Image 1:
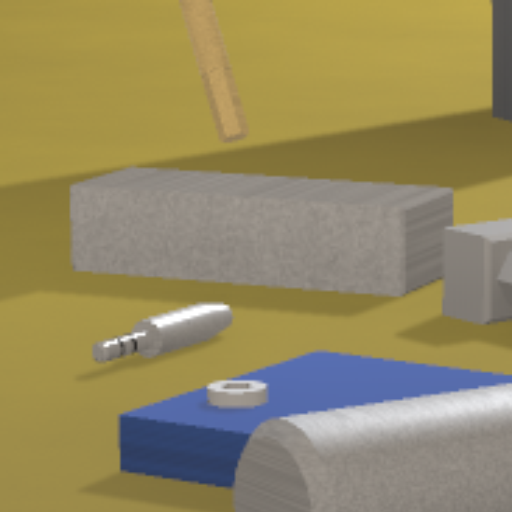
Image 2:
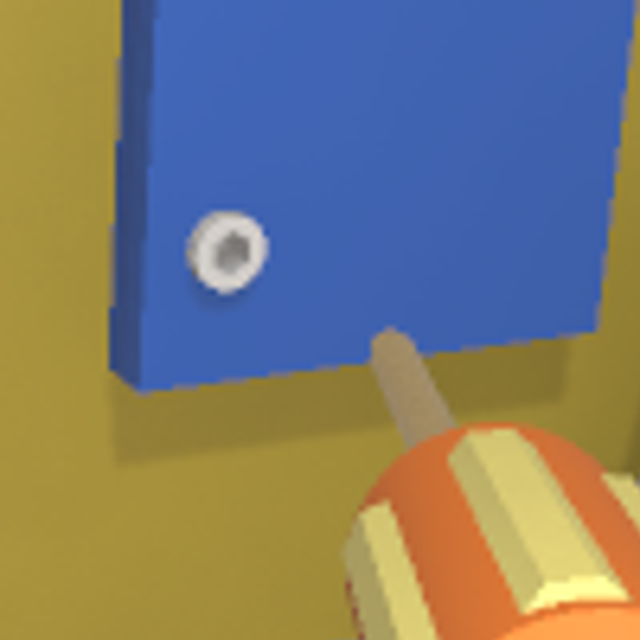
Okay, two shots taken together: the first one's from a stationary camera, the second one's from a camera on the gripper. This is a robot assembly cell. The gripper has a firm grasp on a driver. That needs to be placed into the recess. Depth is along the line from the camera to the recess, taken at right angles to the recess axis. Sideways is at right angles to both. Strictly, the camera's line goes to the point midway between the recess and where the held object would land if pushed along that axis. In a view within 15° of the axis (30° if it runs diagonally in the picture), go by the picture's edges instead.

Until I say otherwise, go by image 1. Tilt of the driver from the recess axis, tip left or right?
Right
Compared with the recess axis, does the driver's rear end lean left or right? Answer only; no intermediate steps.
Left
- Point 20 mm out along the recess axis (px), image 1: (234, 252)
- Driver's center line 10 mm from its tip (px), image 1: (216, 73)
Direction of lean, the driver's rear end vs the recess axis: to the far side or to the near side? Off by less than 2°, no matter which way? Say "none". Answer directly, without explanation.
Far side
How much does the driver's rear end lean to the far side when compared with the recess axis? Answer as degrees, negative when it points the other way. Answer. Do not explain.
24
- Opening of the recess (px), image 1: (237, 386)
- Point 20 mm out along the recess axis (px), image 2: (316, 310)
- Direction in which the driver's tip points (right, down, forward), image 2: [0.00, -0.25, 0.97]
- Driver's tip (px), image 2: (390, 349)
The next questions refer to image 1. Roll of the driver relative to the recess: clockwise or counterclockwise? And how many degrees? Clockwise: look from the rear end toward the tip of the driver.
Unclear from this view: probably between 32° clockwise and 10° counterclockwise. I'd look again from closer, or from another side.
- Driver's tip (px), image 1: (235, 138)
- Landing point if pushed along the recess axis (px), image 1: (239, 383)
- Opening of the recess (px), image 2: (231, 253)
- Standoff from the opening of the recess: 36.4 mm
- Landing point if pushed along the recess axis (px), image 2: (226, 240)
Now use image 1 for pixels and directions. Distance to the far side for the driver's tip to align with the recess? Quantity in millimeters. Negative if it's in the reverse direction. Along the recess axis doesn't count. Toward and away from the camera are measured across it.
-1.7
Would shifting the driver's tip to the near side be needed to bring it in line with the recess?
Yes
